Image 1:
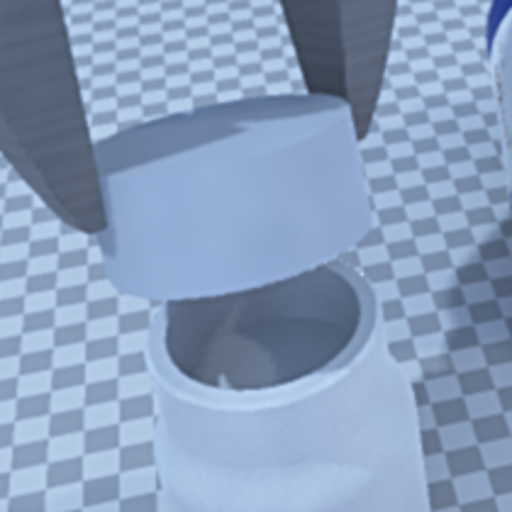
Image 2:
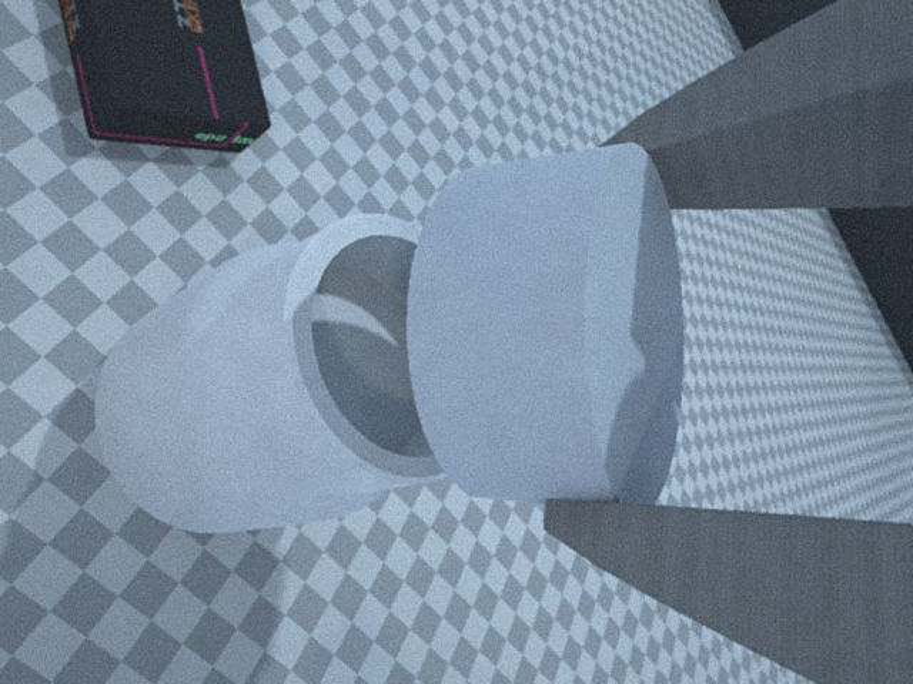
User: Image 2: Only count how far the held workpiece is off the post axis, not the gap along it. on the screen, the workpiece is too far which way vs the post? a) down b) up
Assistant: a
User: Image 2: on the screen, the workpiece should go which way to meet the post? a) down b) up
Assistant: b
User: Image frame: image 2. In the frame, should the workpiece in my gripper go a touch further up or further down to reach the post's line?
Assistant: up
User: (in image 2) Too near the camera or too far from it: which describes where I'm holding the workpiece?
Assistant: Too far from it.
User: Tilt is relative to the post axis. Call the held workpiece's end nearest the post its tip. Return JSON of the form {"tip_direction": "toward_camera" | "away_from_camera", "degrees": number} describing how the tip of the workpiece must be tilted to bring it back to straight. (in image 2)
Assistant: {"tip_direction": "away_from_camera", "degrees": 11.3}
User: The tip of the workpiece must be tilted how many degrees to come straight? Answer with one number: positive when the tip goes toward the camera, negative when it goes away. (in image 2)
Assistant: -11.3°
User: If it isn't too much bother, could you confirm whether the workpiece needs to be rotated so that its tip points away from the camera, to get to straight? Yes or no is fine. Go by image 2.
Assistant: Yes
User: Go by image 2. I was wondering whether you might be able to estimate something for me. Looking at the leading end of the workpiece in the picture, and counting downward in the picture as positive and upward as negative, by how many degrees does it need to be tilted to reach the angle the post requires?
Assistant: +15.7°
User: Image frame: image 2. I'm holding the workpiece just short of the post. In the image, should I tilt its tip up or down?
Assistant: Down
